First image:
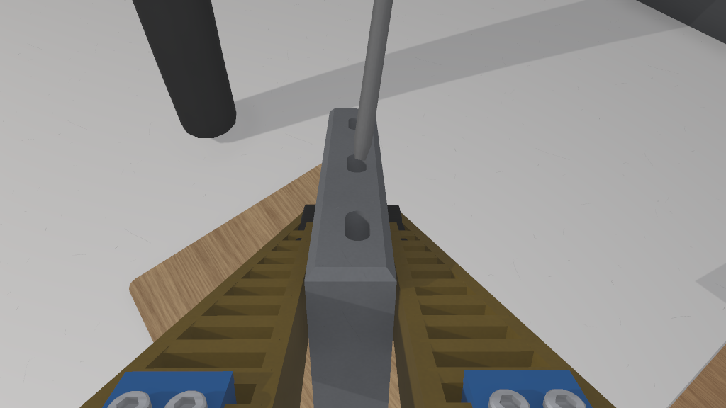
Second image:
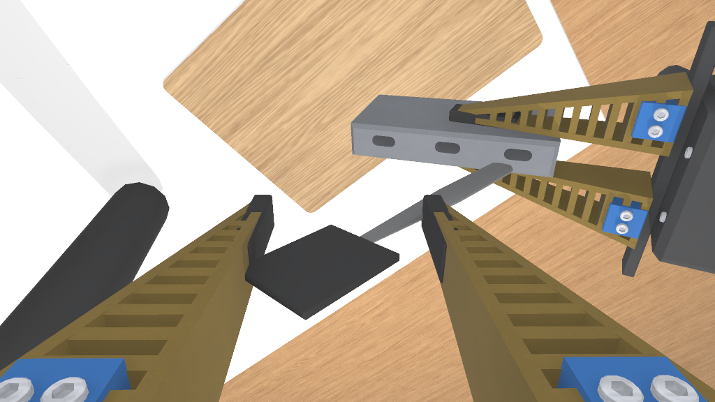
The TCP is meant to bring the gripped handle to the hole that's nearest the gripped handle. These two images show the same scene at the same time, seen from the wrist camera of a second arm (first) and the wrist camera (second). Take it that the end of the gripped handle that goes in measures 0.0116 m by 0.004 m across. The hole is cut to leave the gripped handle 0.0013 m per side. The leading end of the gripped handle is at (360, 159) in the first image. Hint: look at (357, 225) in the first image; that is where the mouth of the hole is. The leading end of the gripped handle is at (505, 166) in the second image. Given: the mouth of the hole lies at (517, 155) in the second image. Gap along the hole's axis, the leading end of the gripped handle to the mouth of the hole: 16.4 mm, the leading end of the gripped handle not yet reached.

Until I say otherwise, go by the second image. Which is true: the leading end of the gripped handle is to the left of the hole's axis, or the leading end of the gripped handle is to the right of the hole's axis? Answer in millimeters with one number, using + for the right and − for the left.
-5.6
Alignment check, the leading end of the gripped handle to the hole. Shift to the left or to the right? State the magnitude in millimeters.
5.6 mm right
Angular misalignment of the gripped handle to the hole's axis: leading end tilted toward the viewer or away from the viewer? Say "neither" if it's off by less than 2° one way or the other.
away
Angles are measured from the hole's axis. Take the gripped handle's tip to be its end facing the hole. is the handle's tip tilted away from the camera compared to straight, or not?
yes
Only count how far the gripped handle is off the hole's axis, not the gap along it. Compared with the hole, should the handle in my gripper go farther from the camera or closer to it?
It should go farther from the camera.
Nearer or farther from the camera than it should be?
nearer
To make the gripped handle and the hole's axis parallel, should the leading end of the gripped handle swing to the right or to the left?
left
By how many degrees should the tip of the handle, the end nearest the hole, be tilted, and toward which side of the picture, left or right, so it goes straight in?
22° to the left
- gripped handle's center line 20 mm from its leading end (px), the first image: (371, 78)
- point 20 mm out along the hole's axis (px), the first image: (358, 155)
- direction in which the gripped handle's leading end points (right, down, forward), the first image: [-0.15, 0.98, 0.15]
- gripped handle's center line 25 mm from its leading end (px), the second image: (482, 178)
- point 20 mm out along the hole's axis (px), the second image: (516, 171)
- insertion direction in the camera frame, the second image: [0.34, -0.50, 0.80]
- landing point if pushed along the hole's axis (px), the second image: (506, 152)
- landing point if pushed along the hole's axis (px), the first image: (359, 213)
